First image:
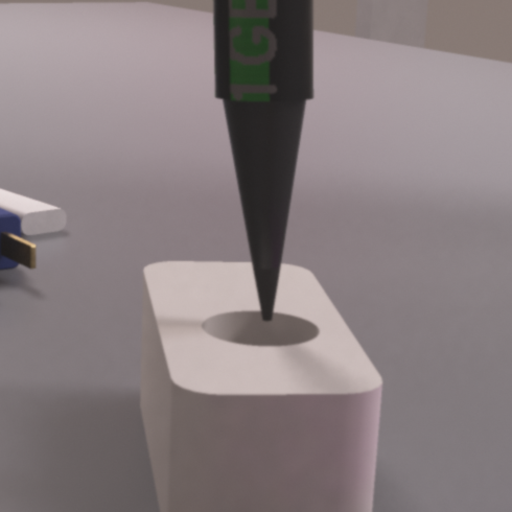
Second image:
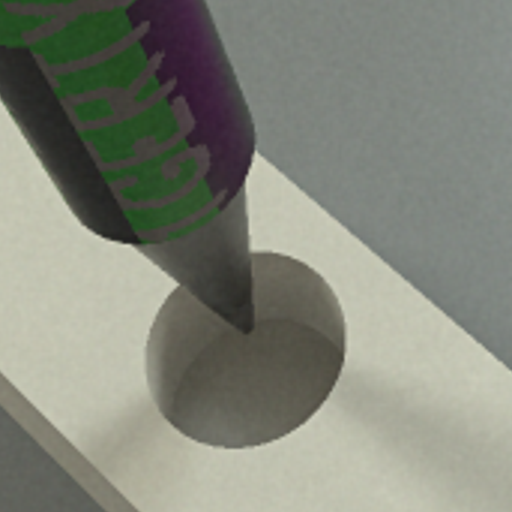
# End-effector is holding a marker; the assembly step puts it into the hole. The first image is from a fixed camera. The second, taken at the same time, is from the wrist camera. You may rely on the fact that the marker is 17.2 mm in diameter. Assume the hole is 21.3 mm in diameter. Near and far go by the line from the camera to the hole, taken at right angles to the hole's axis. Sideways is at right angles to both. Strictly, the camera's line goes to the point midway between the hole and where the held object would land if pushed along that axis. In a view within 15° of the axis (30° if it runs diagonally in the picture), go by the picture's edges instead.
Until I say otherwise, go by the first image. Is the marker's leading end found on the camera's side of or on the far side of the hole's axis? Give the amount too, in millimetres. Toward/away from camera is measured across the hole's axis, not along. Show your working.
The first image: lower end at [267, 320], hole at [260, 327]
The second image: lower end at [246, 326], hole at [246, 346]
Let g be the gap along the axis, d the offset away from the first image's camera, and s the offset to the right in the first image
s ≈ 1.1 mm
In the first image it looks 1.5 mm out along the axis: 0.95 g + 0.3 d = 1.5
In the second image it looks 2.0 mm out along the axis: 0.37 g + 0.88 d + 0.3 s = 2.0
Solving: g = 1.1 mm, d = 1.4 mm
=> Far side, 1.4 mm
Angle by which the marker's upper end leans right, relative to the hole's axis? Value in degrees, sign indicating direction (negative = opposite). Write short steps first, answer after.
Lower end at [267, 320]
50 mm back along its center line: [263, 39]
If it were straight, that would be at [282, 41]
The difference has a component of 18.5 px left
At about 5.85 px/mm, that's 18.5 / 5.85 = 3.2 mm
Its upper end leans asin(3.2 / 50) = 4° that way, so its lower end points right
=> -4
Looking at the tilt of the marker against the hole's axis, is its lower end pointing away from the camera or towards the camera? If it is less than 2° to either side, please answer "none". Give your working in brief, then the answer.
Lower end at [267, 320]
50 mm back along its center line: [263, 39]
If it were straight, that would be at [282, 41]
The difference has a component of 2.2 px away from the camera
At about 0.63 px/mm, that's 2.2 / 0.63 = 3.5 mm
Its upper end leans asin(3.5 / 50) = 4° that way, so its lower end points towards the camera
=> Towards
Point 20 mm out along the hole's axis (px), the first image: [266, 220]
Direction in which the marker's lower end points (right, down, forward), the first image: [-0.02, 0.97, 0.25]
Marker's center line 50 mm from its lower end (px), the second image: [130, 97]
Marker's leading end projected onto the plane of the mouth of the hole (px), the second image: [247, 330]
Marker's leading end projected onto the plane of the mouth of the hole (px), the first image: [266, 326]
